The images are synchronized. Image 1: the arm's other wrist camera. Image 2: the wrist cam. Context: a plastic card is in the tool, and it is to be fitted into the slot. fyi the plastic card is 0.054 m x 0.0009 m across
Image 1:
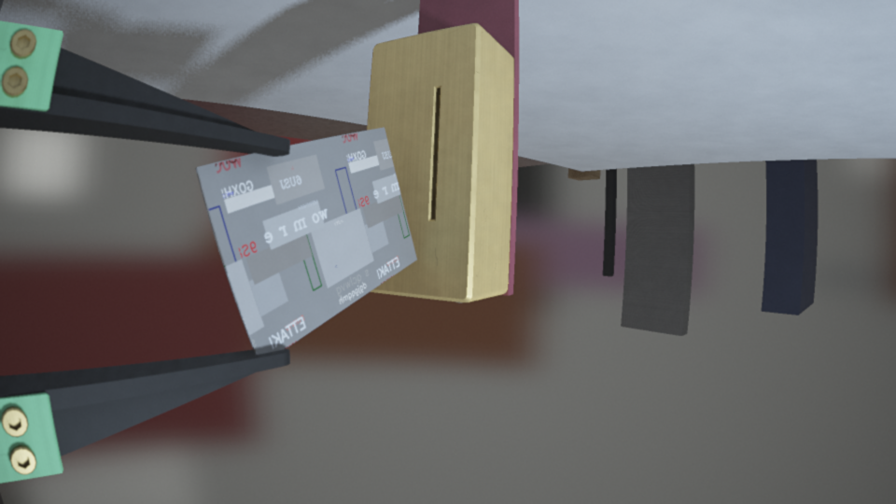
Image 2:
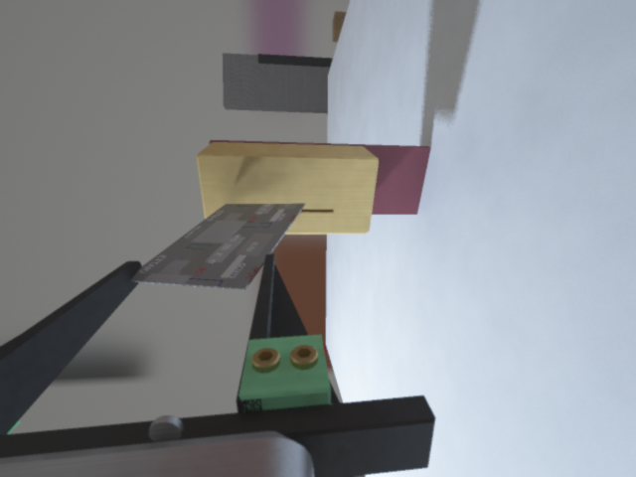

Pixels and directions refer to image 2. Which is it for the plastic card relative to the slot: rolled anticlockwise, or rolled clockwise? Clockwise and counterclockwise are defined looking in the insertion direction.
anticlockwise

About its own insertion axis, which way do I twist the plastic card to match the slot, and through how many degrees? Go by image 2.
Clockwise, through 8 degrees.

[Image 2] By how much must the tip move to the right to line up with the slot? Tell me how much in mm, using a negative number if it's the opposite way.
19.0

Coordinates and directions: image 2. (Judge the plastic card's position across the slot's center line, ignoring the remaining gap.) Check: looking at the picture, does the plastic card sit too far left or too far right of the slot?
Too far left

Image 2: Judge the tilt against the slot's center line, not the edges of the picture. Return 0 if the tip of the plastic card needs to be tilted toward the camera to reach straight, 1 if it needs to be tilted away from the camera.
1

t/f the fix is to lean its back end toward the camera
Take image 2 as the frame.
true

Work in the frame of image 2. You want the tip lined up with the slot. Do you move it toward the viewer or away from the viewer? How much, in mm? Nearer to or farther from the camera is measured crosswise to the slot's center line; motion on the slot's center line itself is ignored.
away, 7.3 mm

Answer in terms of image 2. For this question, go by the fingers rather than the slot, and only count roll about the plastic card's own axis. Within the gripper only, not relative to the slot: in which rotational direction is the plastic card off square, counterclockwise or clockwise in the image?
Counterclockwise

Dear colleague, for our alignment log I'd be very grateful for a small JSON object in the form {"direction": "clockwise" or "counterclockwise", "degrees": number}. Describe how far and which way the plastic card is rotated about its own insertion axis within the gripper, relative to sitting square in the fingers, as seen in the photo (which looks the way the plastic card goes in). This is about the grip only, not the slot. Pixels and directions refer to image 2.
{"direction": "counterclockwise", "degrees": 5}

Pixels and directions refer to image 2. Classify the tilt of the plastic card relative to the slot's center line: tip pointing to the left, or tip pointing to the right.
right

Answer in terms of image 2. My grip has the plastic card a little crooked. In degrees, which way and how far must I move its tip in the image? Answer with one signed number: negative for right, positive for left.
18°

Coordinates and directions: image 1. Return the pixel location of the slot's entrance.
x=434, y=151

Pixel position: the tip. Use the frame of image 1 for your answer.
x=400, y=194

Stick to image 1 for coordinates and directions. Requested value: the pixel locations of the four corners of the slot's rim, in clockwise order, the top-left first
x=435, y=88, x=439, y=87, x=434, y=218, x=429, y=218

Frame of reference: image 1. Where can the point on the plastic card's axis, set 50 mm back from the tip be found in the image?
x=315, y=230

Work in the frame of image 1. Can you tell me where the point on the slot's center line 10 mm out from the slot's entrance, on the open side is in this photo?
x=421, y=147

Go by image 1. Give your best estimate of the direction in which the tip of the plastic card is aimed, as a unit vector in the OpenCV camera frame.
[0.44, -0.32, 0.84]

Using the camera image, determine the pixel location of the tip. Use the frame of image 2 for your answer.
x=264, y=204

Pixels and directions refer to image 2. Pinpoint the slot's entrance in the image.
x=293, y=210

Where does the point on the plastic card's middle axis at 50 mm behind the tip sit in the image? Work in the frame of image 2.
x=226, y=241

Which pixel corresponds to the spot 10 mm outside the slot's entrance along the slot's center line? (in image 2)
x=293, y=216

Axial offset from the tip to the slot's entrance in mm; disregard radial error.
10.7 mm

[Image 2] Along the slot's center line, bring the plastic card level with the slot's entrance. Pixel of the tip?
x=265, y=198

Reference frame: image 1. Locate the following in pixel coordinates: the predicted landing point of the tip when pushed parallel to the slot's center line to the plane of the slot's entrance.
x=414, y=197

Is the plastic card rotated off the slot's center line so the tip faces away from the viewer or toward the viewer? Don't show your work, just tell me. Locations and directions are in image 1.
away

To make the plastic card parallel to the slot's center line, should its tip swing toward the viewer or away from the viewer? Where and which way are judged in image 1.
toward
